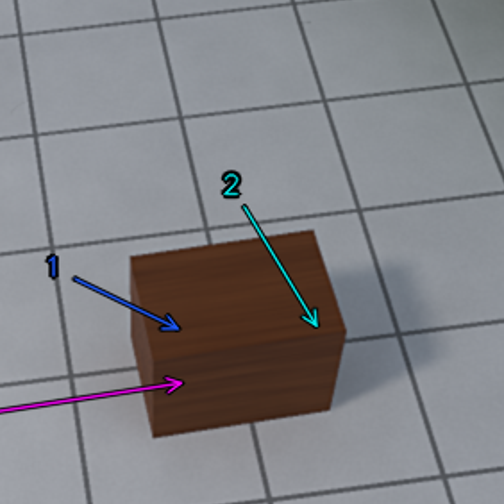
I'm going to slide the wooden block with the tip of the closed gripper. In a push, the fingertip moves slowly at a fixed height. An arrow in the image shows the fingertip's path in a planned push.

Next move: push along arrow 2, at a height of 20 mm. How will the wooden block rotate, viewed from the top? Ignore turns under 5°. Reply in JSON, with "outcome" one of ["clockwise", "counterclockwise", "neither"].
{"outcome": "clockwise"}
